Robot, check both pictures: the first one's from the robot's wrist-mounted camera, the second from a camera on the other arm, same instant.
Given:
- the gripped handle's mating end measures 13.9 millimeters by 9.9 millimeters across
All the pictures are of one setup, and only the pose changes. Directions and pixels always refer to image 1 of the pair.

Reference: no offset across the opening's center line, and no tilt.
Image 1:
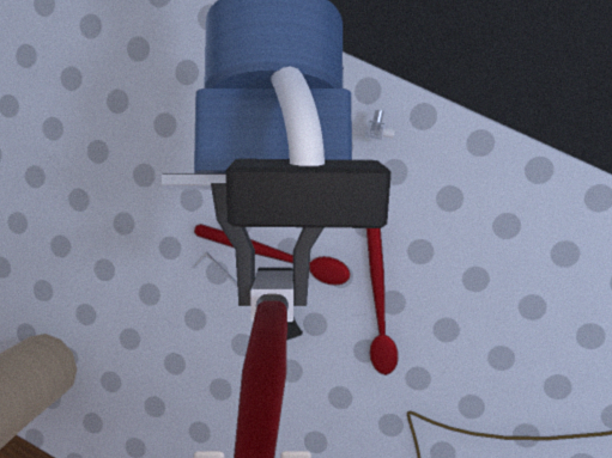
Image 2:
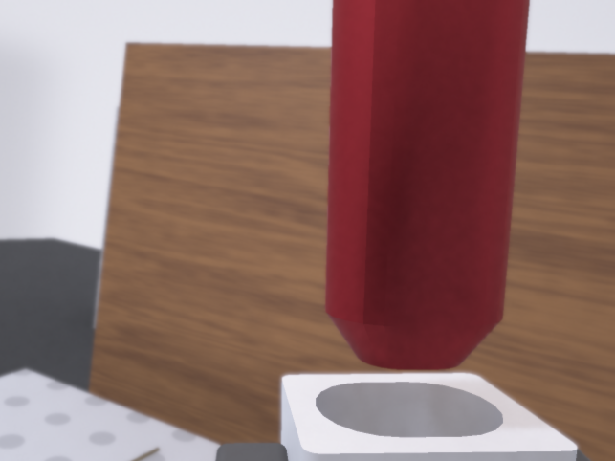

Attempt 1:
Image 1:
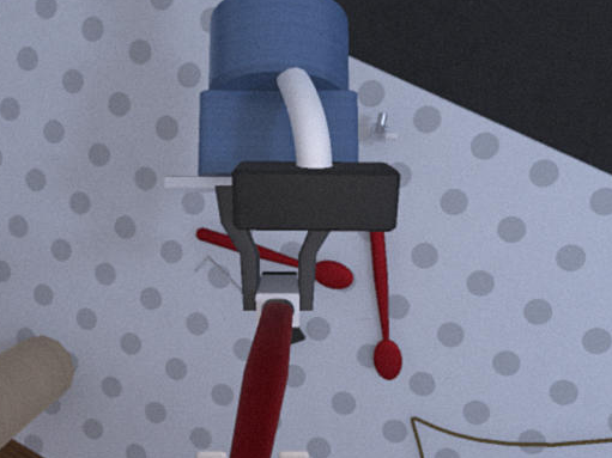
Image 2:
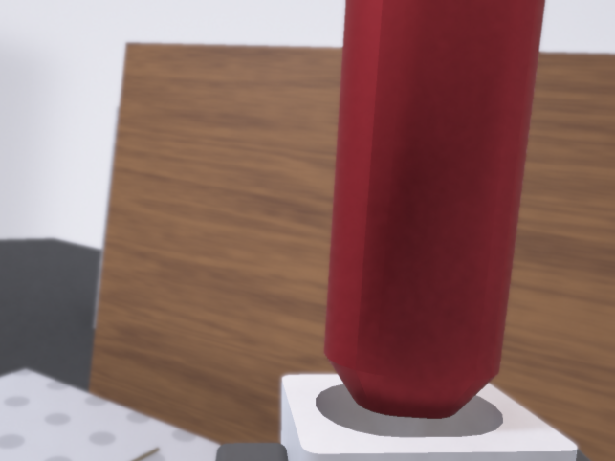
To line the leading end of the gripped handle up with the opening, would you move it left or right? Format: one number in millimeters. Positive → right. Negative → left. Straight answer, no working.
-0.1
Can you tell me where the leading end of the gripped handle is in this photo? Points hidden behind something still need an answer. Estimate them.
[278, 310]
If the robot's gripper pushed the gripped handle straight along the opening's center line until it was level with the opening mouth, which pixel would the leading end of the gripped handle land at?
[278, 310]
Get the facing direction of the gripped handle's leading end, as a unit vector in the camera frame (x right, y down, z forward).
[0.04, -0.11, 0.99]

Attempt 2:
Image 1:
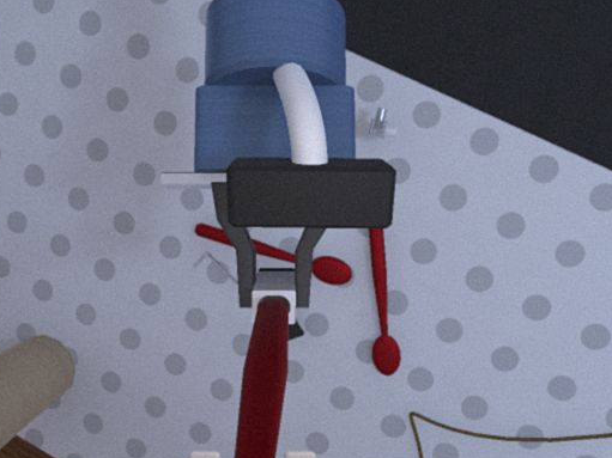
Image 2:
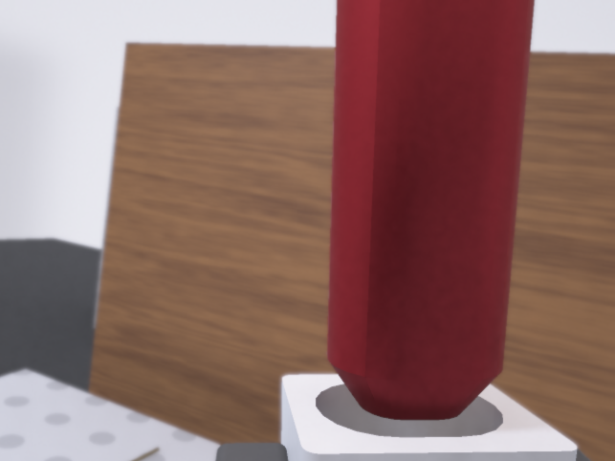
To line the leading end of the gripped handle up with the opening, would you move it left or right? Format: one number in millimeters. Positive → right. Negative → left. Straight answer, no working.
0.2
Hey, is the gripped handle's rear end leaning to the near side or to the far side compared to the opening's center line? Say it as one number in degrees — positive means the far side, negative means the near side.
0
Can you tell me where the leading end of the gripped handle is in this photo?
[273, 307]
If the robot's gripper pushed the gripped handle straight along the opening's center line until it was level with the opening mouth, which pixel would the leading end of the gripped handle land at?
[273, 306]
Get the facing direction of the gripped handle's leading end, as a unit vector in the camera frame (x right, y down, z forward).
[0.00, -0.13, 0.99]

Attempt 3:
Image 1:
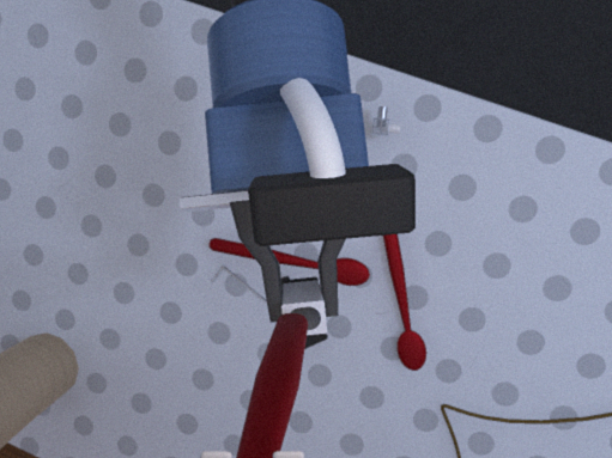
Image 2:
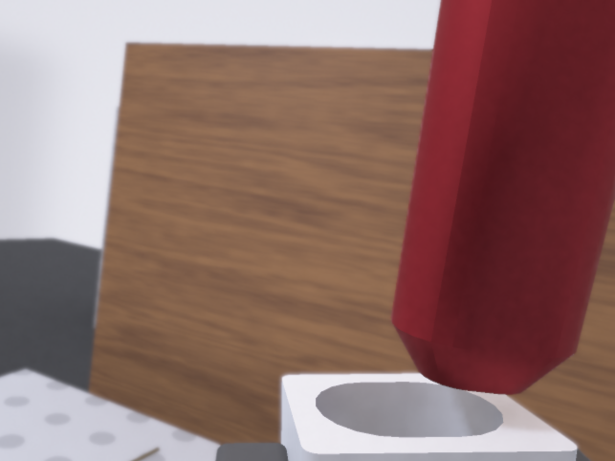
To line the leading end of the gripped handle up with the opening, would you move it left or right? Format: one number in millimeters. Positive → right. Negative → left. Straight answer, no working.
5.2
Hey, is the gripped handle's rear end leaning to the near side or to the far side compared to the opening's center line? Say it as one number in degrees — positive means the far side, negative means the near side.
-4
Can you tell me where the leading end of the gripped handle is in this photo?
[293, 321]
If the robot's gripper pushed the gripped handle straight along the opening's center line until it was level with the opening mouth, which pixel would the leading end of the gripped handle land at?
[293, 319]
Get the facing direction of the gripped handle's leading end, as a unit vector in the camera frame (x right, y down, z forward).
[0.09, -0.07, 0.99]

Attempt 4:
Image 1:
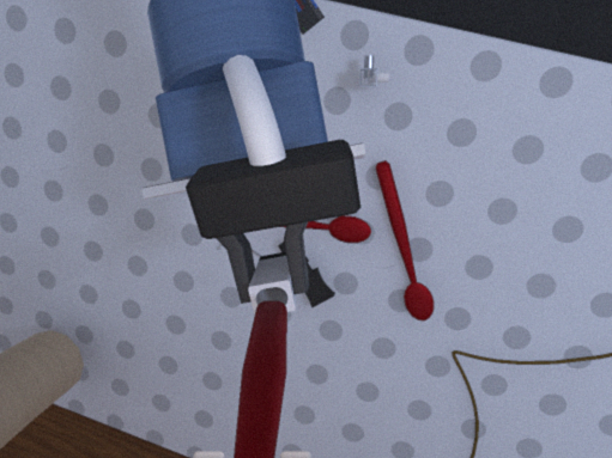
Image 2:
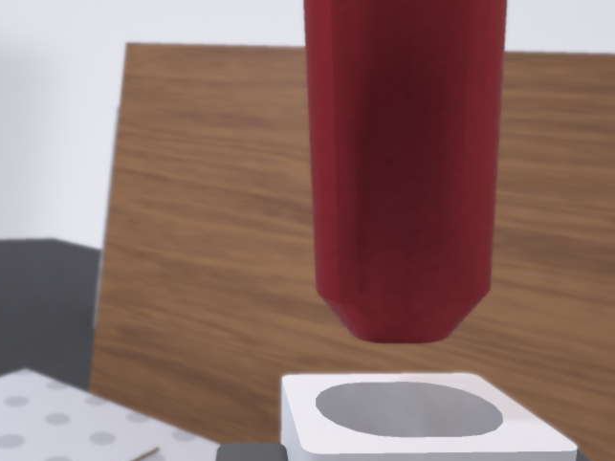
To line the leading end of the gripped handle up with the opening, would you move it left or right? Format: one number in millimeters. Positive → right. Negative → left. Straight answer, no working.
-1.0
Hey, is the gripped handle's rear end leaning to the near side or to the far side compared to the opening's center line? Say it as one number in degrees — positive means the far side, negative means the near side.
-8
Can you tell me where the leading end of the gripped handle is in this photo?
[271, 308]
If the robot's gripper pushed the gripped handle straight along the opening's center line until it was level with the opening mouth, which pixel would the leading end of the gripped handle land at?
[273, 302]
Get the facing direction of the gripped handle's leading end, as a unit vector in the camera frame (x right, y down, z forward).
[0.00, -0.13, 0.99]
